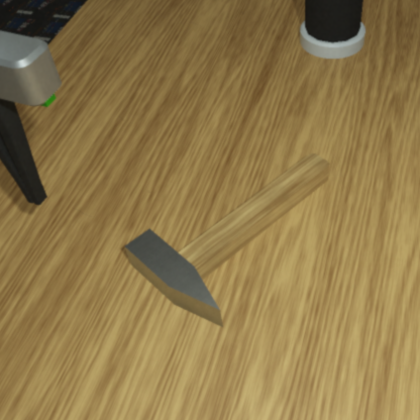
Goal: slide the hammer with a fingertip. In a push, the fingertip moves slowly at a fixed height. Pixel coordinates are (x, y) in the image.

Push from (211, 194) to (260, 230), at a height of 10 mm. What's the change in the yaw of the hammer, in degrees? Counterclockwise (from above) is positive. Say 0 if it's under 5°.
-22

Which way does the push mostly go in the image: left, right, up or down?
right
